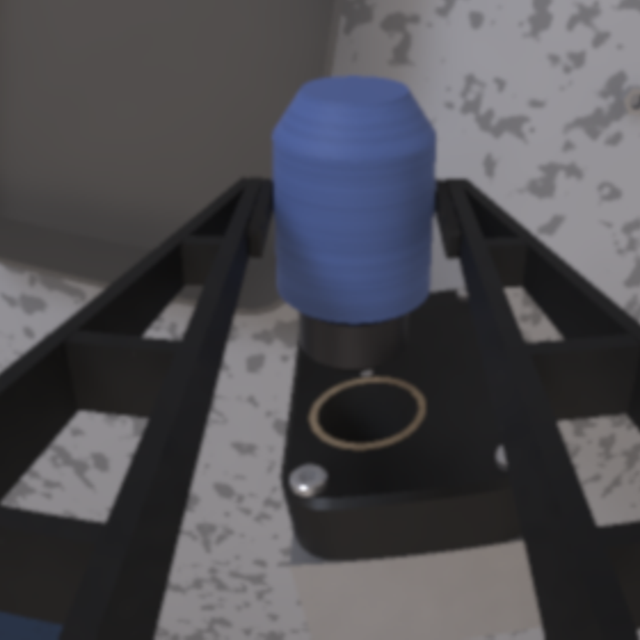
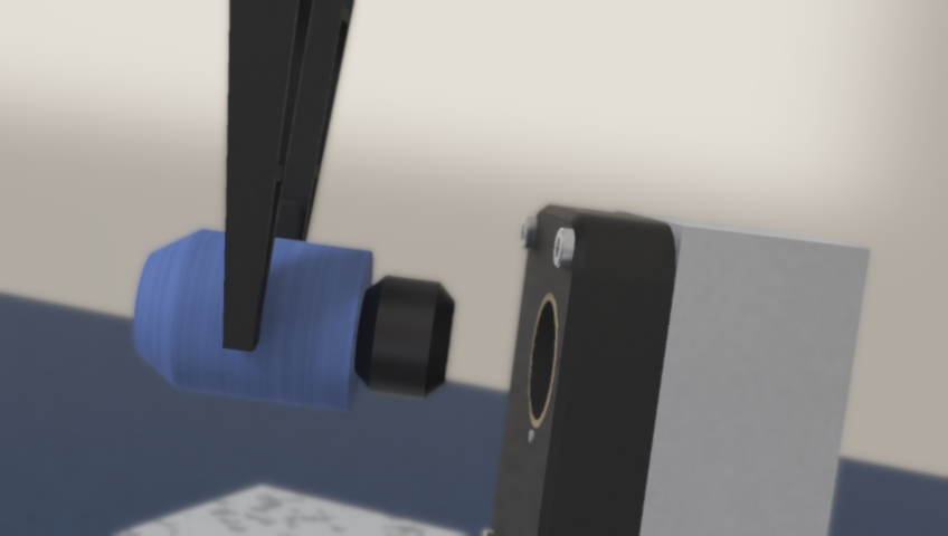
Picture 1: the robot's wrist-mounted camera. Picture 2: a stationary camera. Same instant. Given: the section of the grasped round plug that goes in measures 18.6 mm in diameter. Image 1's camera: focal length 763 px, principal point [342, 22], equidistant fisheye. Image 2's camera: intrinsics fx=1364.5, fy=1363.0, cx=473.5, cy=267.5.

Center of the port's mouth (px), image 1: [367, 411]
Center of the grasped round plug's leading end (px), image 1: [353, 351]
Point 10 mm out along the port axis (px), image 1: [360, 369]
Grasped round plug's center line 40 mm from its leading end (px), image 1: [354, 135]
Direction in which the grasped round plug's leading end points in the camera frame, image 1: [0.00, 0.99, 0.17]
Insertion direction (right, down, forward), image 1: [0.14, 0.98, 0.16]
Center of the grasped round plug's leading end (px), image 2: [450, 342]
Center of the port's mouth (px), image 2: [542, 359]
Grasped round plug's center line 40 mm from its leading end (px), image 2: [195, 309]
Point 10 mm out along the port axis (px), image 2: [480, 353]
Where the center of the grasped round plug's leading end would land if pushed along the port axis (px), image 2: [544, 352]
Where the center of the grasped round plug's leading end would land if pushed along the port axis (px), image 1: [364, 415]
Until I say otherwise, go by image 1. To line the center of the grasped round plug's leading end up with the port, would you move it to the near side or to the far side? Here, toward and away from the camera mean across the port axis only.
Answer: Far side
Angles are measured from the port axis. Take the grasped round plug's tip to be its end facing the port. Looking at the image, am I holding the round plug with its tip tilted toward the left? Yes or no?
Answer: Yes
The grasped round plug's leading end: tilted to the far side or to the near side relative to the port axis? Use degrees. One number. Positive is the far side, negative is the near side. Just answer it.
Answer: 1
